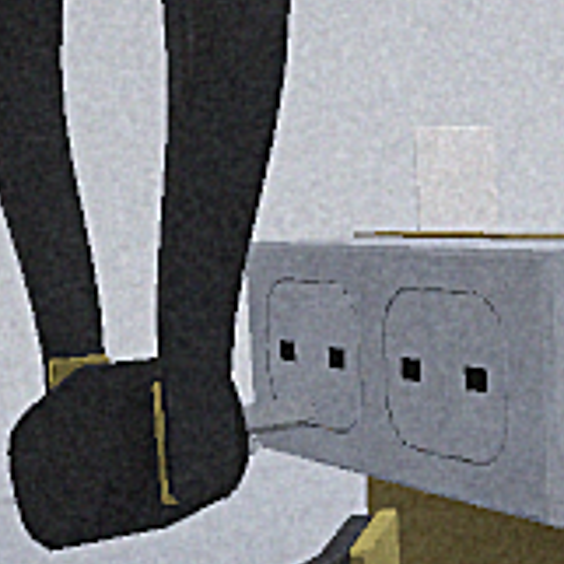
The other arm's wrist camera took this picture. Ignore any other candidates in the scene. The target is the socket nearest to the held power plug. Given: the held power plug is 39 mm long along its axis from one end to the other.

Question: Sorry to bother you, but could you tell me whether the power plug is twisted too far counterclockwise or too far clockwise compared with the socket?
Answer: Counterclockwise
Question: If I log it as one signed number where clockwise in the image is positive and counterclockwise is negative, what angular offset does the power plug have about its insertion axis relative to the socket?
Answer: -22°
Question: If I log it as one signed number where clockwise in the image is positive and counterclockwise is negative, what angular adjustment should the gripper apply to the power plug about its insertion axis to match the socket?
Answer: 22°
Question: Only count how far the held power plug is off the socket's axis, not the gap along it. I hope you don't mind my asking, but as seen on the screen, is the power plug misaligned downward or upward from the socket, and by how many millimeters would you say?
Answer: Downward, 5.7 mm
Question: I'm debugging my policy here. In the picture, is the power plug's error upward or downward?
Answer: Downward
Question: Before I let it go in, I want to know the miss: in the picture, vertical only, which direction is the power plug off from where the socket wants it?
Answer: Down
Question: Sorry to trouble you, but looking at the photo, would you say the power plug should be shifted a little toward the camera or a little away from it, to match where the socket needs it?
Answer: away
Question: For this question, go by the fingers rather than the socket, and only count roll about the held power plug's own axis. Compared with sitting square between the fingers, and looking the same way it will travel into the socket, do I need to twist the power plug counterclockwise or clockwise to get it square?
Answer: clockwise
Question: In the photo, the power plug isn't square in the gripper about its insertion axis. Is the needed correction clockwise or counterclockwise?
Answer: Clockwise
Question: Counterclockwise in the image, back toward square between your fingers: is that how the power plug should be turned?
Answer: No
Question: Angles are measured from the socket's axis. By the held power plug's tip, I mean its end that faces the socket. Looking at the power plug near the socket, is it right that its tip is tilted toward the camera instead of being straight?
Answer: No
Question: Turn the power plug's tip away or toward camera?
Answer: toward
